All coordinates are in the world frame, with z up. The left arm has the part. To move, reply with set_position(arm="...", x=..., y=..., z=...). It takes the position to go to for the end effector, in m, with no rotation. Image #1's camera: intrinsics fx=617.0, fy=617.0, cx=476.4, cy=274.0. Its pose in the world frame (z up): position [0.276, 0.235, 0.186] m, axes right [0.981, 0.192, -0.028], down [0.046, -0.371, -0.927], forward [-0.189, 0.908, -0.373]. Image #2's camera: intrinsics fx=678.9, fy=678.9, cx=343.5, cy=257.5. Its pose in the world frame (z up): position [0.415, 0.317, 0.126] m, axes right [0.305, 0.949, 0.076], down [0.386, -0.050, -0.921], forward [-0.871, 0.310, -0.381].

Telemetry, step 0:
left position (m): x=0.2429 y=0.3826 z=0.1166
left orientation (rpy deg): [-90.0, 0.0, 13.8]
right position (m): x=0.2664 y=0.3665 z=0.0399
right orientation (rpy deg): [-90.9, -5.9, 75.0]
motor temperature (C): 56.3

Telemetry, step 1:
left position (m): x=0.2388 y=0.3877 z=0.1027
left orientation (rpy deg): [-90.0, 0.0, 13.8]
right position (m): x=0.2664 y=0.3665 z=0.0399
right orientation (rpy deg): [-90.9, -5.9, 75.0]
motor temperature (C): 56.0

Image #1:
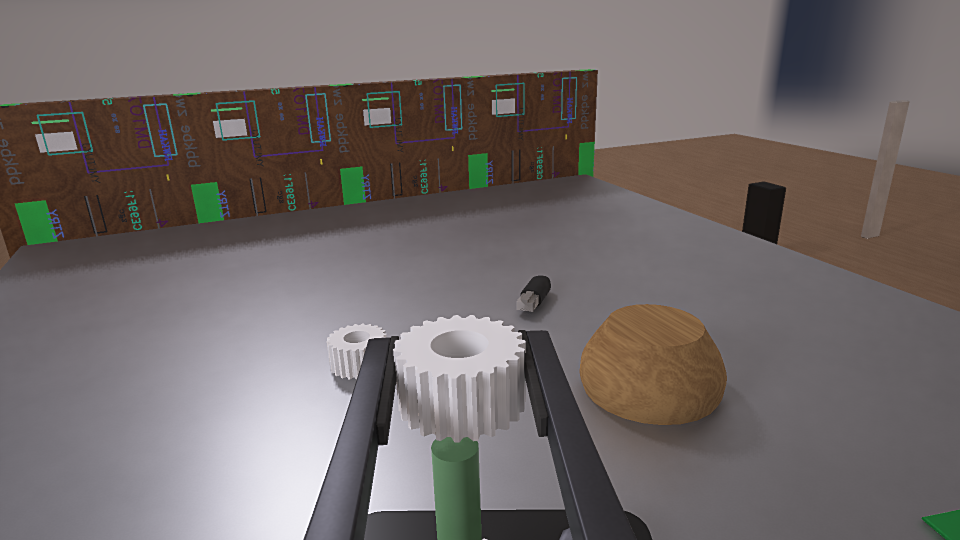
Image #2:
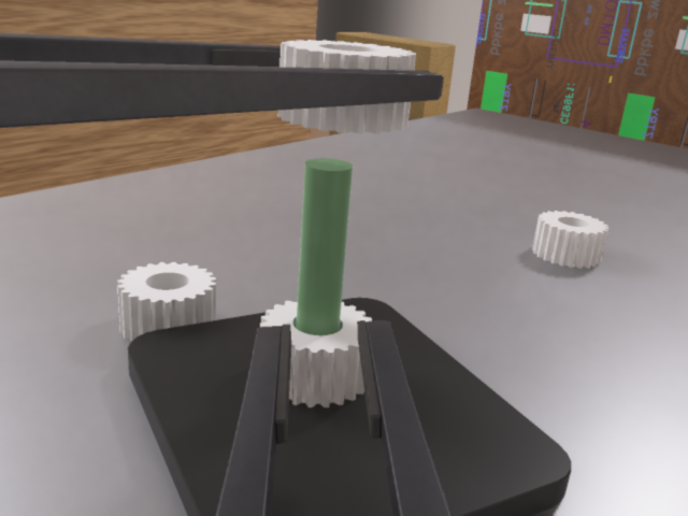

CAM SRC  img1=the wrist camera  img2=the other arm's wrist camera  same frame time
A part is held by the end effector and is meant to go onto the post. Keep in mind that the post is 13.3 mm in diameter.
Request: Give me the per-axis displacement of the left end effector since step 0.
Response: x=-0.0041 y=0.0051 z=-0.0139
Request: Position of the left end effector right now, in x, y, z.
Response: x=0.2388 y=0.3877 z=0.1027
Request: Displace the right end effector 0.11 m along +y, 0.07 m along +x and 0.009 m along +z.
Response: set_position(arm="right", x=0.3364, y=0.4765, z=0.0489)
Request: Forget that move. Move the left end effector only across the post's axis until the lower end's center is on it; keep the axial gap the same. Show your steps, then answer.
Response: Now at x=0.2388 y=0.3877 z=0.1027
Move by x=-0.0020 y=-0.0025 z=0.0000
x: 0.2388 - 0.0020 = 0.2368
y: 0.3877 - 0.0025 = 0.3852
z: 0.1027 + 0.0000 = 0.1027
Answer: set_position(arm="left", x=0.2368, y=0.3852, z=0.1027)
